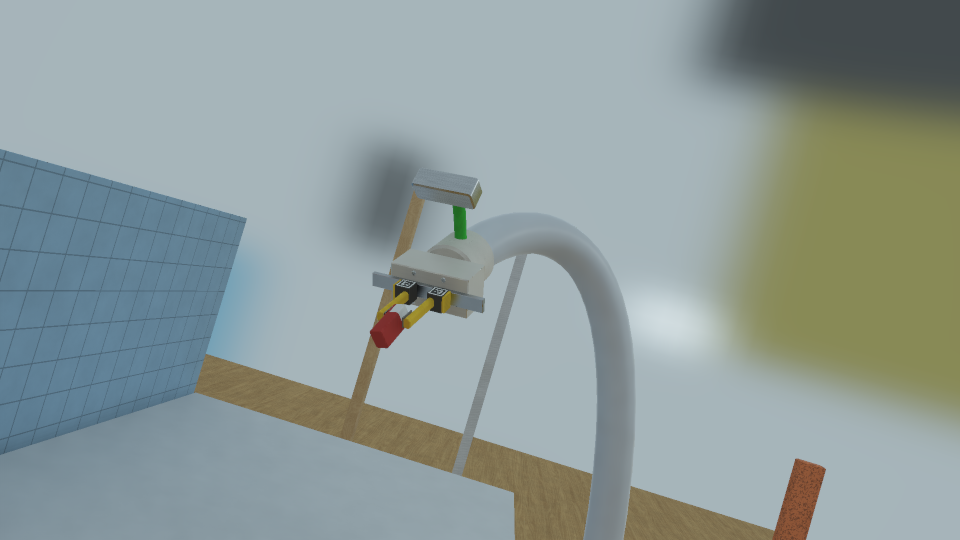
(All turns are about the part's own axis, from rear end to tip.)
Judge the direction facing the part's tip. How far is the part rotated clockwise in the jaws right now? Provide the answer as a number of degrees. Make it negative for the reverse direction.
-17.5
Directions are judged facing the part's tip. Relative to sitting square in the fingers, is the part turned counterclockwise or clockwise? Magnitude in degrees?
counterclockwise, 17.5 degrees
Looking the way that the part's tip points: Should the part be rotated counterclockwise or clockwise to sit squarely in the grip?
counterclockwise
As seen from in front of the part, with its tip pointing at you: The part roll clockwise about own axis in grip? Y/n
no
